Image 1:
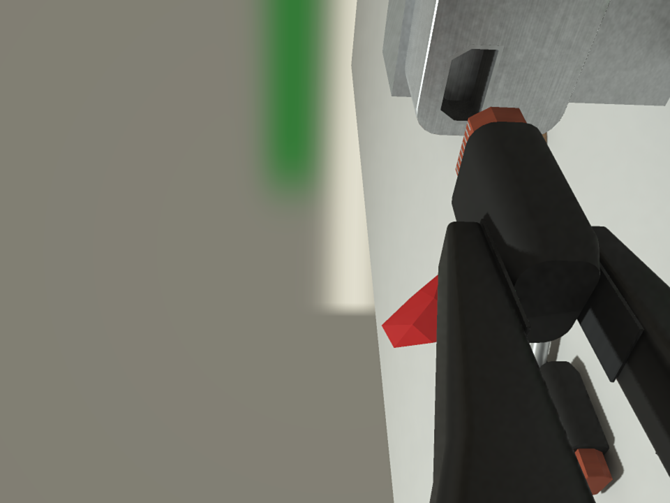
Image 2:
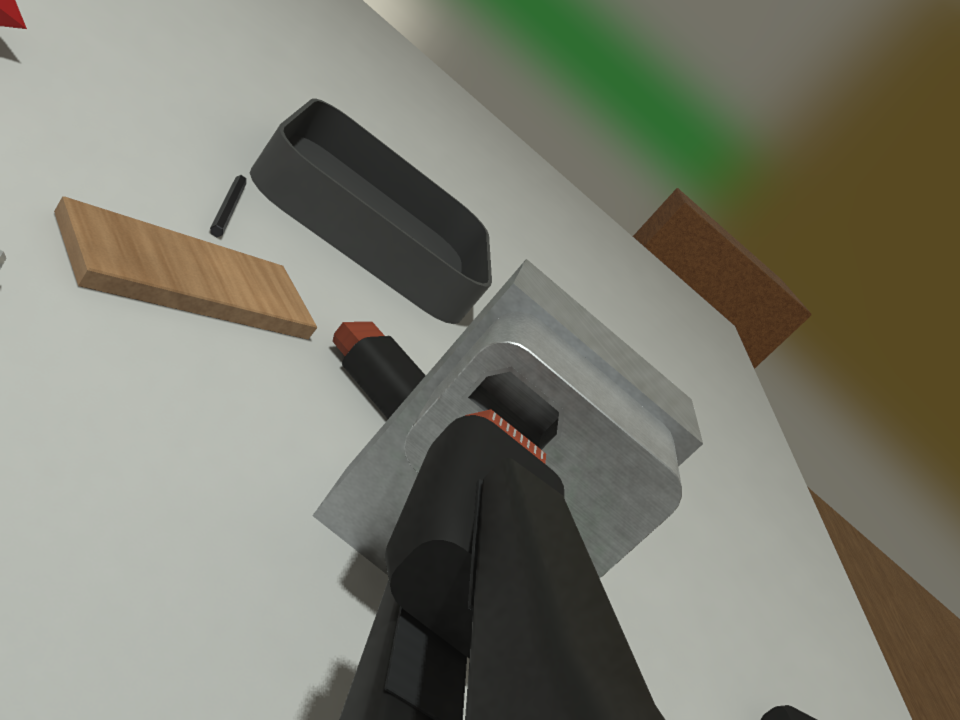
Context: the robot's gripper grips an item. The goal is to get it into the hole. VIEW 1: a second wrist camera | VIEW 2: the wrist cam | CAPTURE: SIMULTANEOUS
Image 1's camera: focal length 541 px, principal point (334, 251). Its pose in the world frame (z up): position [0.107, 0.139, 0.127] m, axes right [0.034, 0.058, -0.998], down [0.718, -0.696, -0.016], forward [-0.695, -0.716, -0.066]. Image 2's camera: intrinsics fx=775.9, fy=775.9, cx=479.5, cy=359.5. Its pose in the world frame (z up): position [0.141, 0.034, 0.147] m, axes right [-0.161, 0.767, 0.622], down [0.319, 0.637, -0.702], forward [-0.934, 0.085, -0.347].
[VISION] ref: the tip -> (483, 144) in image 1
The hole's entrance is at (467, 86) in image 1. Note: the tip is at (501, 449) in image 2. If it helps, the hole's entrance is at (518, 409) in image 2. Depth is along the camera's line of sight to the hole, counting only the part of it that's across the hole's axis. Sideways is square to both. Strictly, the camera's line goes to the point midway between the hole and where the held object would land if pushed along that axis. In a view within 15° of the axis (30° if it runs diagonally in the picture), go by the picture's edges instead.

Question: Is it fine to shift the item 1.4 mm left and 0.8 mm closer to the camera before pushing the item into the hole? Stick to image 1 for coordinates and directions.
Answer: Not yet. That move goes the wrong way. Tilt the item's back end 2° farther from the camera, pivoting on its tip. Shift the item 1.4 mm right and 0.8 mm closer to the camera. Then guide it straight in.
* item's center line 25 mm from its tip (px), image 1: (508, 209)
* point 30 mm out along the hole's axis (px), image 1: (492, 149)
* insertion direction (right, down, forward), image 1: [-0.03, -0.72, 0.69]
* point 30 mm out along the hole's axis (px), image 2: (501, 465)
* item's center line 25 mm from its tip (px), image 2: (487, 511)
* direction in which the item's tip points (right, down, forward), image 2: [0.12, -0.33, 0.94]
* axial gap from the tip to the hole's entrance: 26.0 mm
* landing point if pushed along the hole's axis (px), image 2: (516, 403)
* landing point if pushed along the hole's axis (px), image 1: (463, 91)
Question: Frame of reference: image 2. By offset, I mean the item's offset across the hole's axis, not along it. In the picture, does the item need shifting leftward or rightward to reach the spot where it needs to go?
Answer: It needs shifting rightward.
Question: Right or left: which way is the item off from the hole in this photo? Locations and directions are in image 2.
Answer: It's off to the left.
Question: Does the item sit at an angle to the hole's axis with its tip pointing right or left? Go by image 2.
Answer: left
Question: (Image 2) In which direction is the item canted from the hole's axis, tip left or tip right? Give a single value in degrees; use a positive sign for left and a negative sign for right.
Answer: 2
